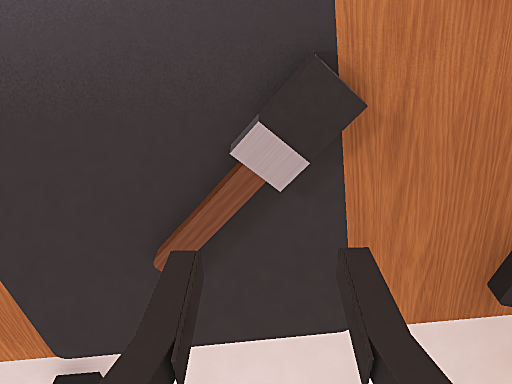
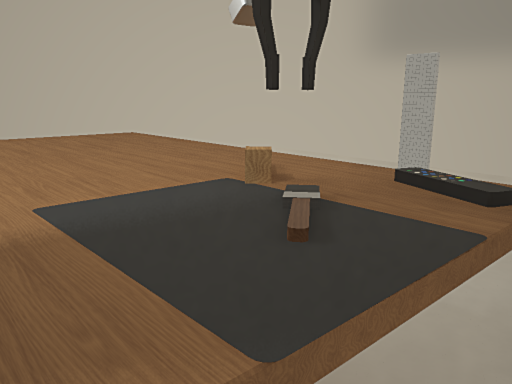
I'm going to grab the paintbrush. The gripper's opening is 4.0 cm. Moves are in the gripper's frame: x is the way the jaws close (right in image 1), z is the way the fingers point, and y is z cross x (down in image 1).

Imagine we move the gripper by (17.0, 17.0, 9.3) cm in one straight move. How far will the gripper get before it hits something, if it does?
All the way
